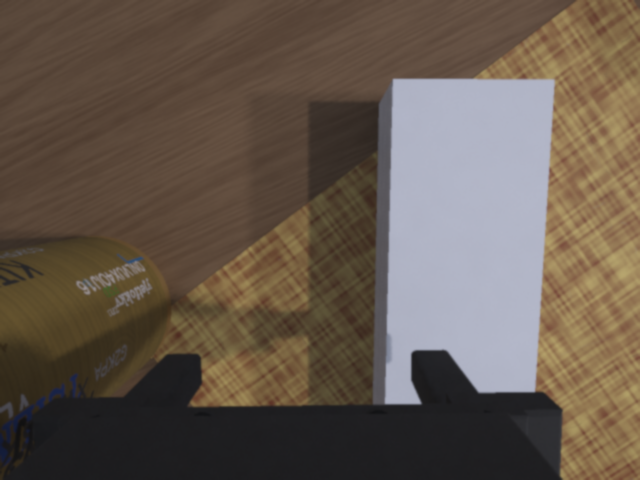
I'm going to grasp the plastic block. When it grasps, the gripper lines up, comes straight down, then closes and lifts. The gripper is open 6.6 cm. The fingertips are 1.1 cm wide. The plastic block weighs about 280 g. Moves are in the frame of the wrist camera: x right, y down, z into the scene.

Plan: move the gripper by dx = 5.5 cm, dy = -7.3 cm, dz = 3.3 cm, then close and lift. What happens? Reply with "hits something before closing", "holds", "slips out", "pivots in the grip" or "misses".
holds

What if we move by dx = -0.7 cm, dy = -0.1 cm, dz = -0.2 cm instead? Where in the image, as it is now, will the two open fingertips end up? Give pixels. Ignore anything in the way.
(177, 367) and (390, 364)

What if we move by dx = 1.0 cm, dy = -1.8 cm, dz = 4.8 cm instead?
(256, 294) and (411, 291)

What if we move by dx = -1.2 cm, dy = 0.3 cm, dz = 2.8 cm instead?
(190, 356) and (363, 353)

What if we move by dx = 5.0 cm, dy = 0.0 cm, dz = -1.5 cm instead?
(365, 385) and (601, 382)

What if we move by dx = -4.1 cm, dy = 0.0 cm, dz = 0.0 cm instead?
(71, 369) and (278, 366)

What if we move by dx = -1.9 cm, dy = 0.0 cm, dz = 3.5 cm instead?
(179, 343) and (344, 340)
